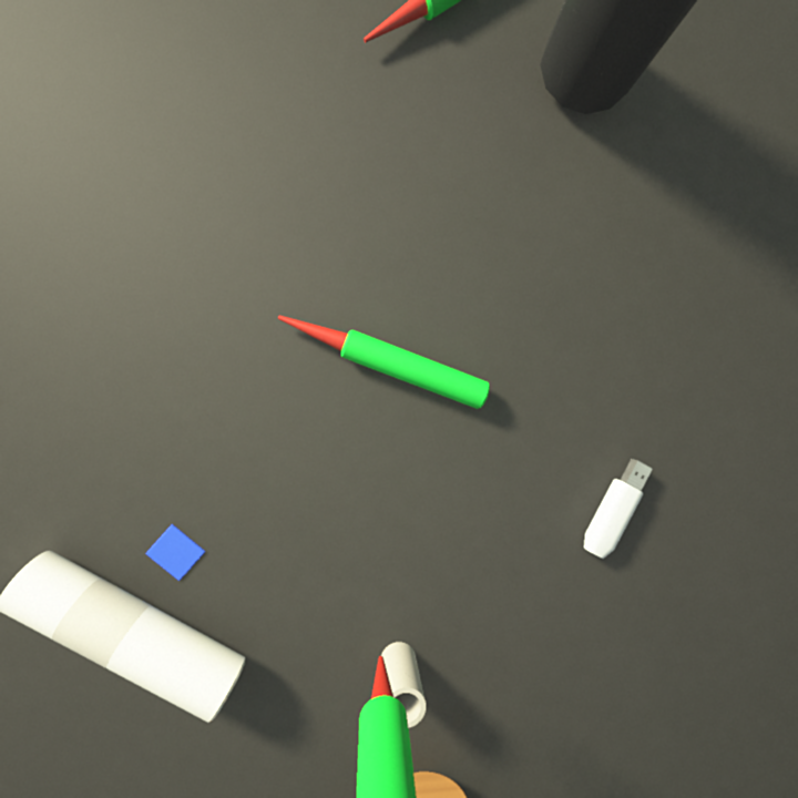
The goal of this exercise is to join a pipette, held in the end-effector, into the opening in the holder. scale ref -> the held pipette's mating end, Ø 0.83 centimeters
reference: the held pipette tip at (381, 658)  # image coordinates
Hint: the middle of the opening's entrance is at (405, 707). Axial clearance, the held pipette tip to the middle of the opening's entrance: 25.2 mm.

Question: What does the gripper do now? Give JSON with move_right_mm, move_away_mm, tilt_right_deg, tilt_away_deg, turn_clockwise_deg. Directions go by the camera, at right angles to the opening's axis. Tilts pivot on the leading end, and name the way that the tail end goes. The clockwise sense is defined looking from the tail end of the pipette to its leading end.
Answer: {"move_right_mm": 6.6, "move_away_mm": 35.8, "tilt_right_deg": 1, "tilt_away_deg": 3, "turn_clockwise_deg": 0}
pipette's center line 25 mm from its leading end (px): (383, 704)
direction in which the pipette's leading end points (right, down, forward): [-0.06, 0.03, 1.00]
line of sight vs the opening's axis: 35 degrees
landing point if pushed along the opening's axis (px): (378, 621)
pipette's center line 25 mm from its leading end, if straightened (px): (385, 708)
